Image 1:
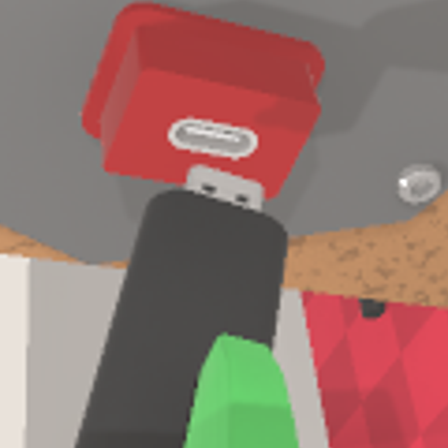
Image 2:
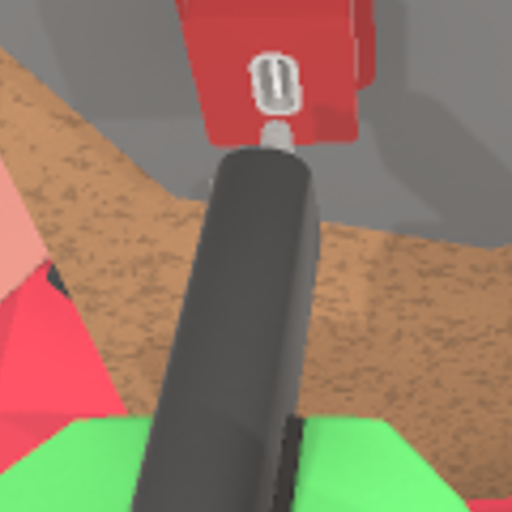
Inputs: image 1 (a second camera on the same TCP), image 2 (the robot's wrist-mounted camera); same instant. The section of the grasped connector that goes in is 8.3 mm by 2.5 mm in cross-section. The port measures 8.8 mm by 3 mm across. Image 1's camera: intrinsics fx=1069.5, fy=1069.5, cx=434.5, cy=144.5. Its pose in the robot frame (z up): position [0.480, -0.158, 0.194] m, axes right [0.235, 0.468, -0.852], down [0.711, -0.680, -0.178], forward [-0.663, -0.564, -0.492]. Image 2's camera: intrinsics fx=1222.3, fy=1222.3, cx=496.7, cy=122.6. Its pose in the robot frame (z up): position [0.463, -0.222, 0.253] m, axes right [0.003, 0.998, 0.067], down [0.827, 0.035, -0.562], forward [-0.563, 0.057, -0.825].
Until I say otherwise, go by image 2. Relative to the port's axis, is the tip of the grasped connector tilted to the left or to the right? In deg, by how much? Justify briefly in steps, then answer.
Tip at (281, 152)
30 mm back along its center line: (227, 421)
If it were straight, that would be at (273, 468)
The difference has a component of 45.9 px to the left
At about 13.18 px/mm, that's 45.9 / 13.18 = 3.5 mm
Its tail end leans asin(3.5 / 30) = 7° that way, so its tip points to the right
Answer: Right, 7°
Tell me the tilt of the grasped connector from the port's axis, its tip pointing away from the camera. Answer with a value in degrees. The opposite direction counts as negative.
14
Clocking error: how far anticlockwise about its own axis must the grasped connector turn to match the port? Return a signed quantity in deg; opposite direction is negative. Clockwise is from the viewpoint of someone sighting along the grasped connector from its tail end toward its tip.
-3
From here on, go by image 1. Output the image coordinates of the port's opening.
(213, 138)
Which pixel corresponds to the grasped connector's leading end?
(227, 180)
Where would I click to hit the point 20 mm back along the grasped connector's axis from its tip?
(195, 325)
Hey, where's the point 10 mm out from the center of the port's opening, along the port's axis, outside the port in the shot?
(225, 200)
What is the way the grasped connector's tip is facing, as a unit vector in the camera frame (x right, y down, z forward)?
[0.00, -0.66, 0.76]
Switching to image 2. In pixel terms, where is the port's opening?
(276, 85)
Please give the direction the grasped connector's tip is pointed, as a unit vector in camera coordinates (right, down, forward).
[0.00, -0.66, 0.76]
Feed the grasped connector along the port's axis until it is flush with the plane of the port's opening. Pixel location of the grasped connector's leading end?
(282, 87)
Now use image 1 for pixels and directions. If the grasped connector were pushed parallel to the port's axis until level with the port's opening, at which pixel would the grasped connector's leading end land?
(218, 135)
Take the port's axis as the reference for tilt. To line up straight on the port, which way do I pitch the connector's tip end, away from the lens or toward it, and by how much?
Toward the lens, 2°
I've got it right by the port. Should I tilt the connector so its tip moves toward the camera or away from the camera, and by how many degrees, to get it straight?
Tip toward the camera, 2°
